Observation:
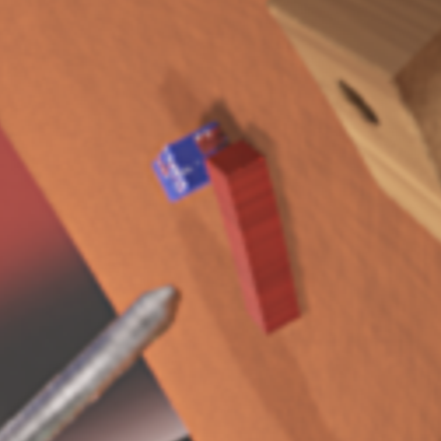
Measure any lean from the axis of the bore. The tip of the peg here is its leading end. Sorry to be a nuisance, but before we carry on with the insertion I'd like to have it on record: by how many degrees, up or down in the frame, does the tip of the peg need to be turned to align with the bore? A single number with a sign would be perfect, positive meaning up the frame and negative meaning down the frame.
-3°

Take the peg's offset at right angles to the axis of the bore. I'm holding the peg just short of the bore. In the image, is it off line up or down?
down

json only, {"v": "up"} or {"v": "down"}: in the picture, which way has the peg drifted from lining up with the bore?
{"v": "down"}

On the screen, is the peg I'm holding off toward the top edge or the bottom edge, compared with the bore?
bottom
